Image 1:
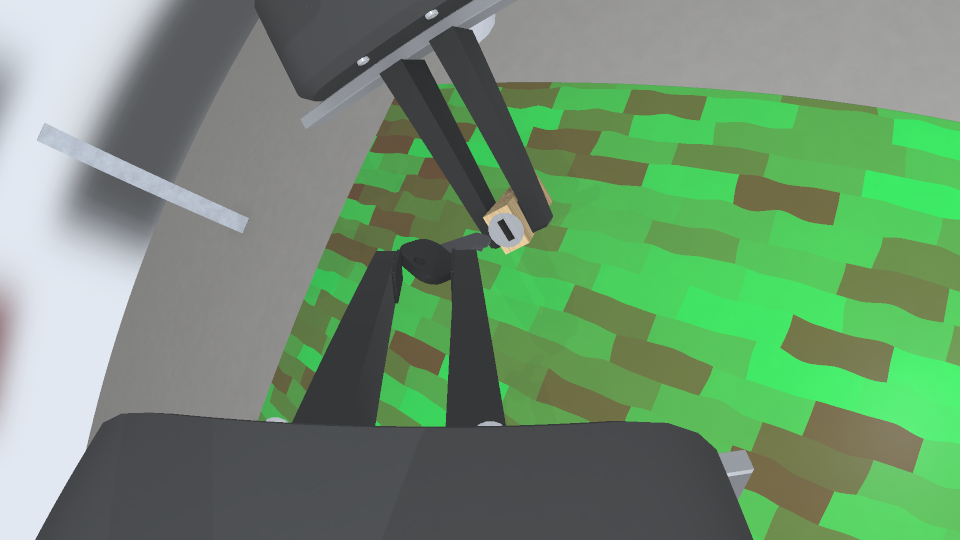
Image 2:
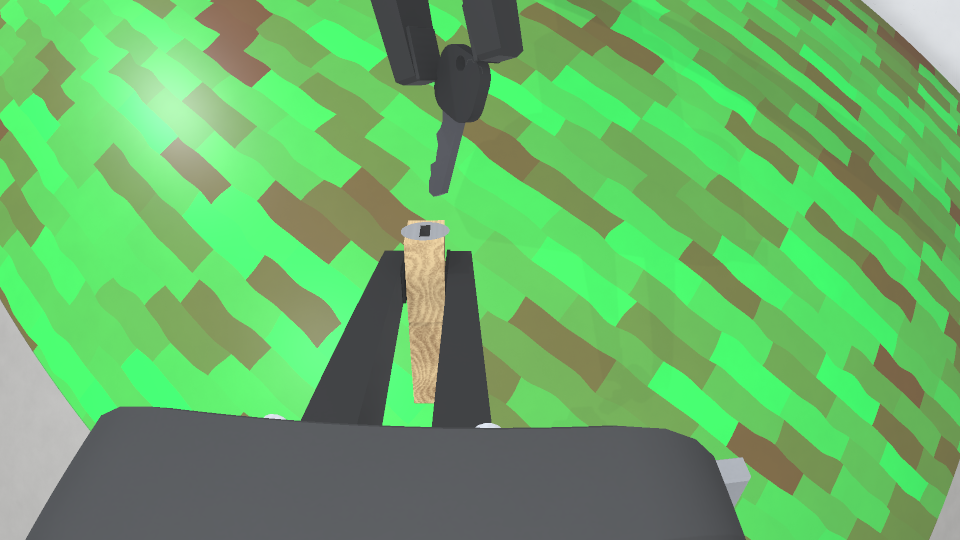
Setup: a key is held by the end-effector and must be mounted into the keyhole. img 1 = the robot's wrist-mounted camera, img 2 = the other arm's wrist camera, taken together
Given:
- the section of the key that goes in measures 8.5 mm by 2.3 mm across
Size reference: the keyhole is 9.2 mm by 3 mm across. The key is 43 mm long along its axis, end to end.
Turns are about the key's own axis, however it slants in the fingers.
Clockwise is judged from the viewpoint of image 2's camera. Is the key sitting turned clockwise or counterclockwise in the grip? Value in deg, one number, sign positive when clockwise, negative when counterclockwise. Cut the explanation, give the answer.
27.1

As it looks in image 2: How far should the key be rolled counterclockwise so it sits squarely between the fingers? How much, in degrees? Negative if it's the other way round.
27.1
